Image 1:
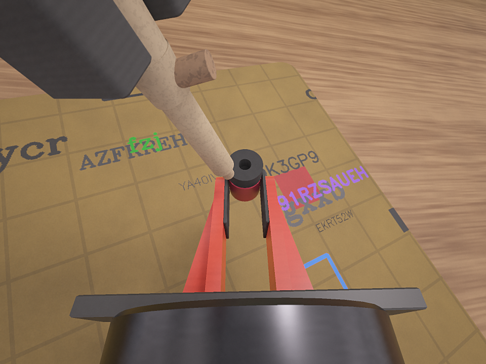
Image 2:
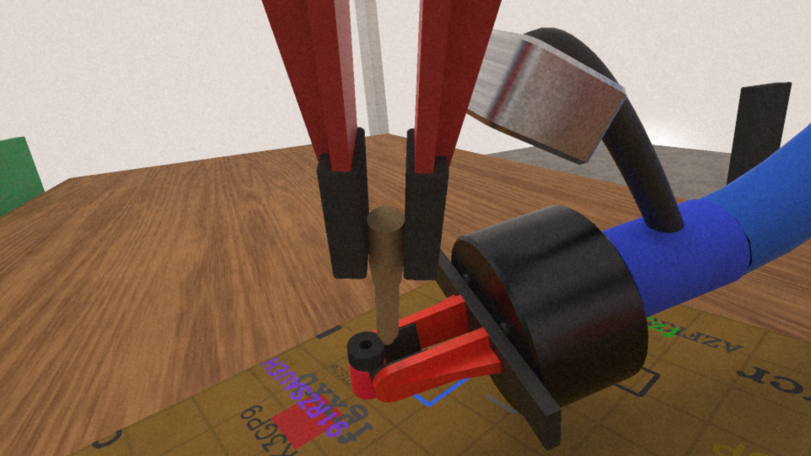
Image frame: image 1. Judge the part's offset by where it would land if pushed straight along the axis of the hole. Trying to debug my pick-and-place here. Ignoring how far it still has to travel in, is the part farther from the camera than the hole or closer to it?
Closer
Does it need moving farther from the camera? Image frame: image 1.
Yes.
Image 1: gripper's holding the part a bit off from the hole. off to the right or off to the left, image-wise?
to the left
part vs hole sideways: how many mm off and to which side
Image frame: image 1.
6.4 mm, left
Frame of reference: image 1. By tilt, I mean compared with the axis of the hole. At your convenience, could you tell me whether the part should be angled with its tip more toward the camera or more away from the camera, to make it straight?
Away
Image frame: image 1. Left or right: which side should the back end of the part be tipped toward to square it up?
Right
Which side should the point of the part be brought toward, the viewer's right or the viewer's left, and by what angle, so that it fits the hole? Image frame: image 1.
The viewer's left, 16°
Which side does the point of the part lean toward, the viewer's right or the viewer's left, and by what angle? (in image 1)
The viewer's right, 16°
